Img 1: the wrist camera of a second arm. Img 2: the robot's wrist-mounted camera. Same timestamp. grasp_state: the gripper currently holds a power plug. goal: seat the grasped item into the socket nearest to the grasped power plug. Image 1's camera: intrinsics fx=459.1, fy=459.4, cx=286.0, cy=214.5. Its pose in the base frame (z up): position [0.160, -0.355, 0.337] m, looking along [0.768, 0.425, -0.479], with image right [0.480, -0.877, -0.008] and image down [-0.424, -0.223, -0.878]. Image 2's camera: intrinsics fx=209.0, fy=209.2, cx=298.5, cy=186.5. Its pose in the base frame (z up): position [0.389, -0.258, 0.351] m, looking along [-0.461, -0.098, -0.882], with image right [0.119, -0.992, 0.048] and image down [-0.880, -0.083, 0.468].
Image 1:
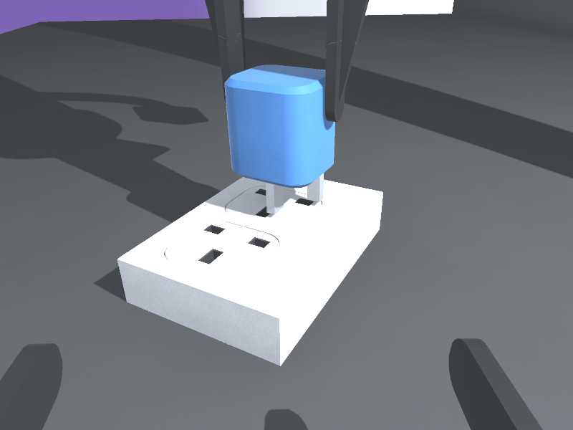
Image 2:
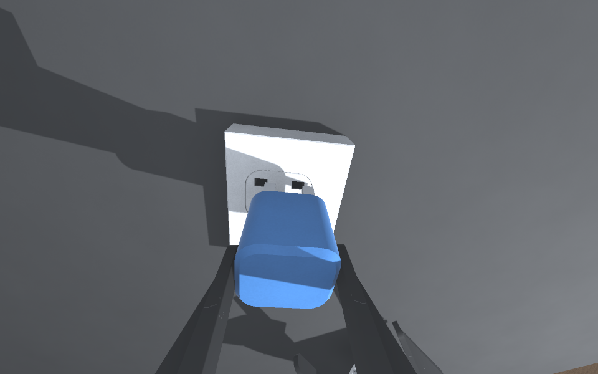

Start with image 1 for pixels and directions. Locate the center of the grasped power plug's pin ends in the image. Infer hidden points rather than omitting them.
[284, 203]

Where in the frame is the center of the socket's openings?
[273, 205]

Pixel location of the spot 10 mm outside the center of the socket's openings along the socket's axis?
[273, 185]

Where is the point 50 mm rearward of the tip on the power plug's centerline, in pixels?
[281, 93]

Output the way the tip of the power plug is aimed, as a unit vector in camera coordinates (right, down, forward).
[0.02, 0.87, 0.50]

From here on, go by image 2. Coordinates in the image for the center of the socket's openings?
[278, 197]

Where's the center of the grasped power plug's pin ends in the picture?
[287, 200]

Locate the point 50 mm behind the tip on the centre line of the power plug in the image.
[286, 268]

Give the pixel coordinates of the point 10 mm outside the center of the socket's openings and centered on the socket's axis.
[277, 206]

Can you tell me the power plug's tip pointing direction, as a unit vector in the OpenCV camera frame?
[-0.05, -0.49, 0.87]

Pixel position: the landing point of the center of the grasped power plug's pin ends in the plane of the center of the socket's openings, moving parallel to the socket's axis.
[287, 198]

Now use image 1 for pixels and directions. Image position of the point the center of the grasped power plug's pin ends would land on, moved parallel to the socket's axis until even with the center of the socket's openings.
[284, 207]

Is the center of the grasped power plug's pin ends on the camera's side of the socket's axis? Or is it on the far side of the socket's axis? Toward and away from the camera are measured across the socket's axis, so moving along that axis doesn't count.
camera's side

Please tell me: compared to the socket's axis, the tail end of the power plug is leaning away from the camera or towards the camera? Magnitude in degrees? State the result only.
towards, 1 degree
